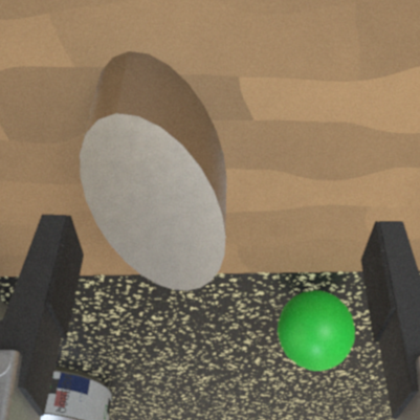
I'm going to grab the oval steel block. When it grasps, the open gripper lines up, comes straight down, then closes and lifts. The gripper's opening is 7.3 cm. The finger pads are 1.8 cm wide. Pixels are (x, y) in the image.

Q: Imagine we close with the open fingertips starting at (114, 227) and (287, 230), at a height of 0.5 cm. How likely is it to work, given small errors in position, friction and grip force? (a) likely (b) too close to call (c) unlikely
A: c
